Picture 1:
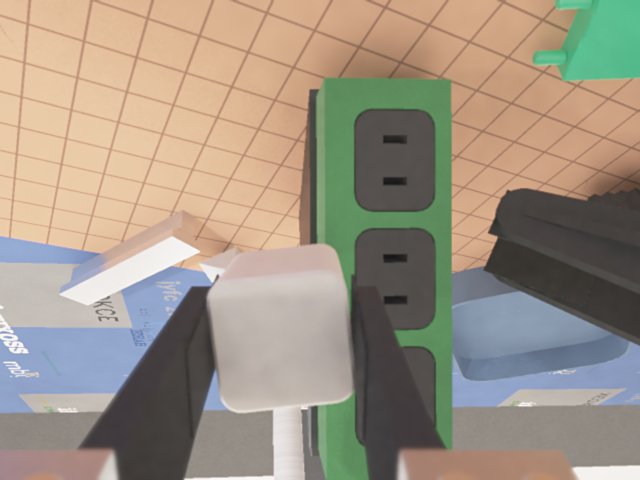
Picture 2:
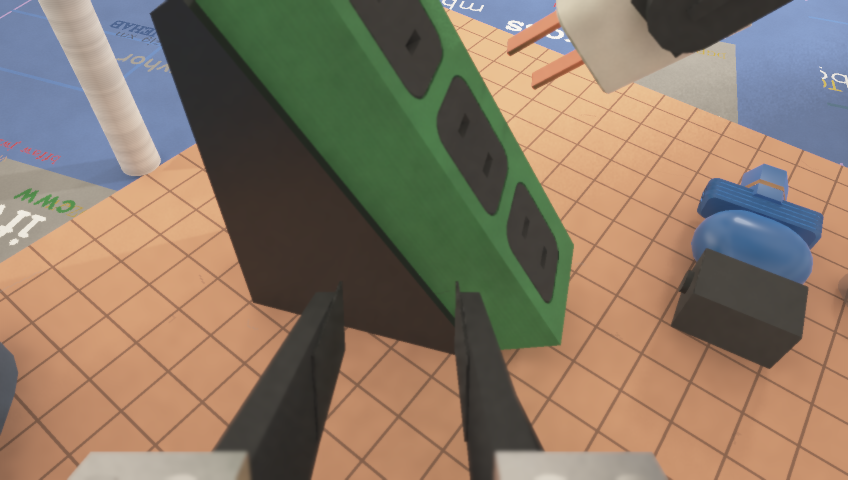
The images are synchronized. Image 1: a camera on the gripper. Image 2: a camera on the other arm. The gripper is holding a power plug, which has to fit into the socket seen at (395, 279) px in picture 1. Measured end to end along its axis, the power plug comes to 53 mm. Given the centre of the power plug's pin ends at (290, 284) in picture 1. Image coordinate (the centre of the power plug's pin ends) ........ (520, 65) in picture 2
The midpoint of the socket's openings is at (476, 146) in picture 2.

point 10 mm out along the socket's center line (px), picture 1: (403, 282)
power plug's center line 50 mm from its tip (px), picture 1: (282, 339)
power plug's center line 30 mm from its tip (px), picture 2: (626, 6)
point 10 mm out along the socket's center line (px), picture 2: (513, 134)
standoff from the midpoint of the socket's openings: 6.6 mm
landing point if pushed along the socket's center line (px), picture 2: (499, 73)
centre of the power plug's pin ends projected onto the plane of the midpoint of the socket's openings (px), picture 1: (289, 282)
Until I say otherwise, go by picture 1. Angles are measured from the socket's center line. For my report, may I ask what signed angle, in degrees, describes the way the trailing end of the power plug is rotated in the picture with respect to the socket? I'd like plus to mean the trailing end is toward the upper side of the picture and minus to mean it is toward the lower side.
-7°
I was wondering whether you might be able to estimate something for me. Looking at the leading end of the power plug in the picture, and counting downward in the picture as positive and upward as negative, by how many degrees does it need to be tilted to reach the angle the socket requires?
+7°
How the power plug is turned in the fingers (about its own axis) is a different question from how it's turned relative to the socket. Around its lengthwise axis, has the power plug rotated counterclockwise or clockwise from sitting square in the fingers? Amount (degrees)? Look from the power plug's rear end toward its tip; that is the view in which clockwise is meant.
counterclockwise, 6 deg
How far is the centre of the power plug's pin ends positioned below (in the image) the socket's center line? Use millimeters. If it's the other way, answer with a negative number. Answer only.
0.6
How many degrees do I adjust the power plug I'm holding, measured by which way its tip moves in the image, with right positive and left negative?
-5°
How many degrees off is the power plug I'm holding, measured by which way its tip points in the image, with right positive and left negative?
5°
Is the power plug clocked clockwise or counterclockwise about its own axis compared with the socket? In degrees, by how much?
counterclockwise, 6 deg
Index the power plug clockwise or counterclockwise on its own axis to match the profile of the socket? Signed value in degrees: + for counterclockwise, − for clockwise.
-6
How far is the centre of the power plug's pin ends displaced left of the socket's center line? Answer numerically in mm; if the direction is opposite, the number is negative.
32.1
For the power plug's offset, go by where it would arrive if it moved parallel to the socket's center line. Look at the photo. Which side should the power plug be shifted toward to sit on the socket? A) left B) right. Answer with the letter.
B
